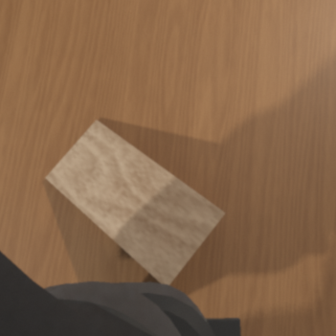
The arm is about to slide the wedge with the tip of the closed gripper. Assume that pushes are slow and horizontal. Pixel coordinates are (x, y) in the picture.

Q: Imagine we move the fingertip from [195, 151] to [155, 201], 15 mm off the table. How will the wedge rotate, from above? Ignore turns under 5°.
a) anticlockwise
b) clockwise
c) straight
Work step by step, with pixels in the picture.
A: In the picture, it goes mostly down.
The center of mass is at [146, 211].
The push's line passes through the center of mass.
Pushing down, through the center of mass, slides it with almost no turn.
Answer: c
